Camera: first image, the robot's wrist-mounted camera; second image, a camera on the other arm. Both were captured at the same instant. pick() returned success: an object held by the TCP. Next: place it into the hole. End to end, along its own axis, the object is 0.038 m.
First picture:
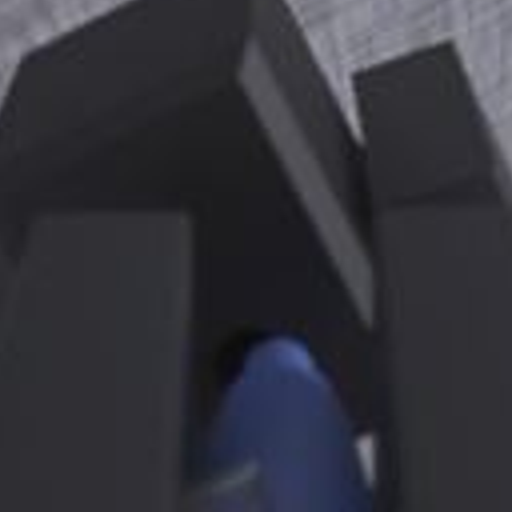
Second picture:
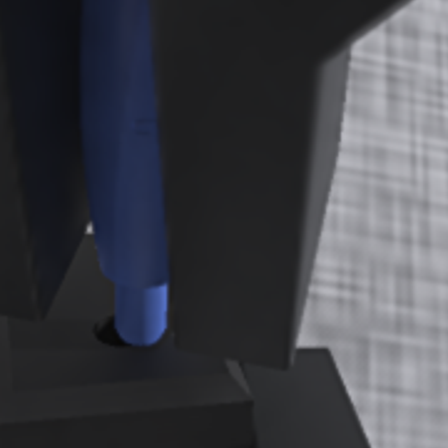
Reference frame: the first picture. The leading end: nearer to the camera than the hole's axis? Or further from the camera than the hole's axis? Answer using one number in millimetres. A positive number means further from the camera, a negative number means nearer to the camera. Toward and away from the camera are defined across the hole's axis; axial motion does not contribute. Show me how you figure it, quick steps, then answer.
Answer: The first picture: leading end at [277, 367], hole at [249, 364]
The second picture: leading end at [140, 333], hole at [120, 330]
Let g be the gap along the axis, d the offset away from the first picture's camera, and s the offset to the right in the first picture
s ≈ 1.6 mm
In the first picture it looks 0.1 mm out along the axis: 0.44 g + 0.9 d - 0.01 s = 0.1
In the second picture it looks -0.2 mm out along the axis: 0.83 g - 0.52 d - 0.18 s = -0.2
Solving: g = 0.1 mm, d = 0.1 mm
Final answer: 0.1
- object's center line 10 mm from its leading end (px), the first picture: [281, 458]
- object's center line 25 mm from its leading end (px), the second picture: [146, 22]
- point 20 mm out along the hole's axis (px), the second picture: [119, 88]
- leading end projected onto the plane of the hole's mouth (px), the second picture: [140, 335]
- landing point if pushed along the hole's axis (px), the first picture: [277, 365]
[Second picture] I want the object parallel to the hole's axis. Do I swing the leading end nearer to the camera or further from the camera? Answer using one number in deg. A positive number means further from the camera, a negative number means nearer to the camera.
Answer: 0
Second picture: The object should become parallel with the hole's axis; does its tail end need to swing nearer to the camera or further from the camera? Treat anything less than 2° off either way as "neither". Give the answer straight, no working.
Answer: neither
